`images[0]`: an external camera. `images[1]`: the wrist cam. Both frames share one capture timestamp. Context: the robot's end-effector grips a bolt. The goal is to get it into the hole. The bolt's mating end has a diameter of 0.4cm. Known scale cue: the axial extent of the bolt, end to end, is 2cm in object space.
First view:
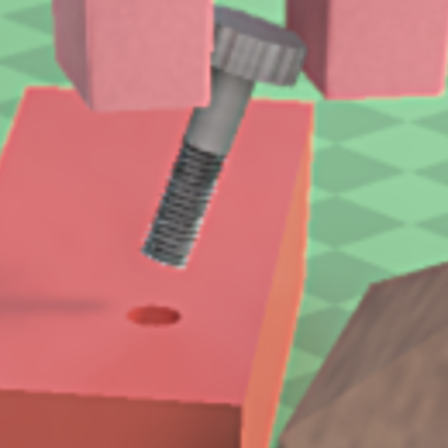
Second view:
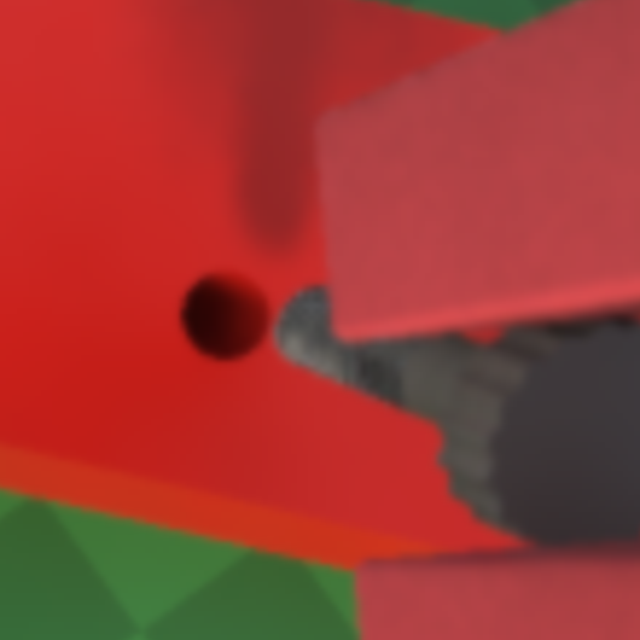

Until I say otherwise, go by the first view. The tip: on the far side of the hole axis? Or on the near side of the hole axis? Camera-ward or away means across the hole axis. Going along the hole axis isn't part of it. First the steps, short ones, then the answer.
The first view: tip at (162, 259), hole at (153, 316)
The second view: tip at (312, 325), hole at (225, 315)
Let g be the gap along the axis, d the offset away from the first view's camera, and s the offset to the right in the first view
s ≈ 0.5 mm
In the first view it looks 4.4 mm out along the axis: 0.93 g + 0.37 d = 4.4
In the second view it looks 3.5 mm out along the axis: 0.45 g + 0.84 d - 0.3 s = 3.5
Solving: g = 3.8 mm, d = 2.3 mm
So: Far side
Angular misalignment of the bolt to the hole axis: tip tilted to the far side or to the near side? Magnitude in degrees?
8 degrees to the near side
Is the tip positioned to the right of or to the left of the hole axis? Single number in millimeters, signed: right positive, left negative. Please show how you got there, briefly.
Tip at (162, 259), hole at (153, 316)
Gap along the axis ≈ 3.9 mm
Pushed straight in, it lands at (160, 305)
Its miss has a component of 6.6 px right
Scale that way ≈ 12.81 px/mm
Offset = 6.6 / 12.81 = 0.5 mm
So: 0.5
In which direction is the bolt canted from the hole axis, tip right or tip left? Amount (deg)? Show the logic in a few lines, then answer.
Tip at (162, 259)
10 mm back along its center line: (207, 140)
If it were straight, that would be at (168, 138)
The difference has a component of 39.8 px right
At about 12.97 px/mm, that's 39.8 / 12.97 = 3.1 mm
Its tail end leans asin(3.1 / 10) = 18° that way, so its tip points left
So: 18 degrees left
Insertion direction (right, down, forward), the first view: [0.01, 0.88, 0.48]
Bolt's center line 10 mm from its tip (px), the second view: (448, 379)
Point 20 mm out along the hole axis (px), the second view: (470, 265)
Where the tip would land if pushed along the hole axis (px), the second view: (270, 332)
